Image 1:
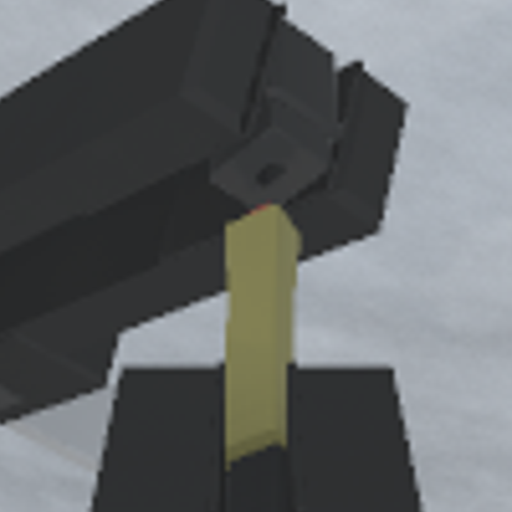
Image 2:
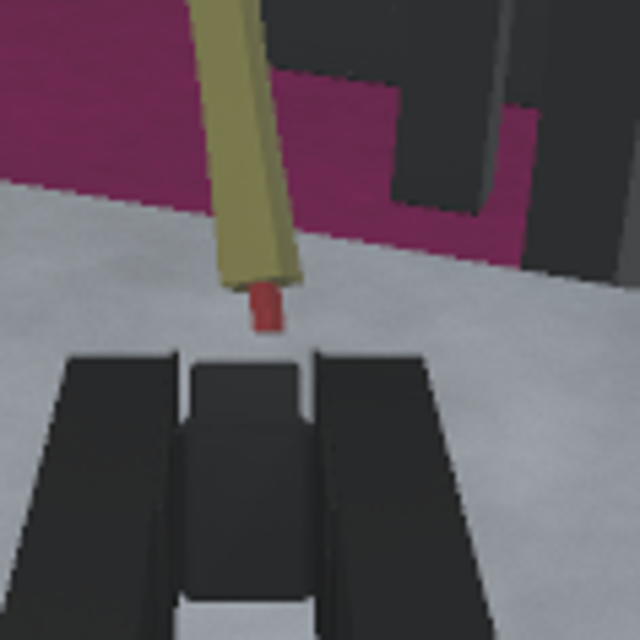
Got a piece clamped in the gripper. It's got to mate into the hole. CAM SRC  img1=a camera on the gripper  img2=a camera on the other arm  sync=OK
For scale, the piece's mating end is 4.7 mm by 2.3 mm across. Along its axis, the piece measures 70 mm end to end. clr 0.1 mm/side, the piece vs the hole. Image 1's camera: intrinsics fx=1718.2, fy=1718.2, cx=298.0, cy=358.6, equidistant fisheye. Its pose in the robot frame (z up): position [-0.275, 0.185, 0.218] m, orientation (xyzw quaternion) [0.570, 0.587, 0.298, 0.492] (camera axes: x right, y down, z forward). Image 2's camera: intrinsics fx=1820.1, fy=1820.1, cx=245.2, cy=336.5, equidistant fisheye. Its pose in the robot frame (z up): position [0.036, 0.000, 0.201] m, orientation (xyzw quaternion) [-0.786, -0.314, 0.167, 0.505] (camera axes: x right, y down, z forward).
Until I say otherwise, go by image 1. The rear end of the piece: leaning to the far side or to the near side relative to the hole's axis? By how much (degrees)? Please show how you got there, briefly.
Leading end at [262, 212]
50 mm back along its center line: [257, 458]
If it were straight, that would be at [262, 511]
The difference has a component of 47.2 px to the near side
At about 5.2 px/mm, that's 47.2 / 5.2 = 9.1 mm
Its rear end leans asin(9.1 / 50) = 10° that way, so its leading end points to the far side
Answer: Near side, 10°

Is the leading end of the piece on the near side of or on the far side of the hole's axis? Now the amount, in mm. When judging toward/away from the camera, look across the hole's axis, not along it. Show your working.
Image 1: leading end at [262, 212], hole at [269, 174]
Image 2: leading end at [268, 332], hole at [245, 361]
Let g be the gap along the axis, d the offset away from image 1's camera, and s the offset to the right in image 1
s ≈ -0.9 mm
In image 1 it looks 5.3 mm out along the axis: 0.68 g + 0.73 d = 5.3
In image 2 it looks 2.9 mm out along the axis: 1.0 g - 0.02 d + 0.02 s = 2.9
Solving: g = 3.0 mm, d = 4.5 mm
Answer: Far side, 4.5 mm
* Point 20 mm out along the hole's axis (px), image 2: [245, 167]
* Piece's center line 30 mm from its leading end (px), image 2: [230, 46]
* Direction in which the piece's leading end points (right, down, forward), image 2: [0.13, 0.99, -0.11]
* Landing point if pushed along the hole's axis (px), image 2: [268, 362]
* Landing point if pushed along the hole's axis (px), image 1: [262, 197]

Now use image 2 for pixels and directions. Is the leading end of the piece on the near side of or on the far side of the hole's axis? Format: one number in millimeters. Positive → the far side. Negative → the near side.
-3.8

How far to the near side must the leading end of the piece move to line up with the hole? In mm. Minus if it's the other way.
-3.8
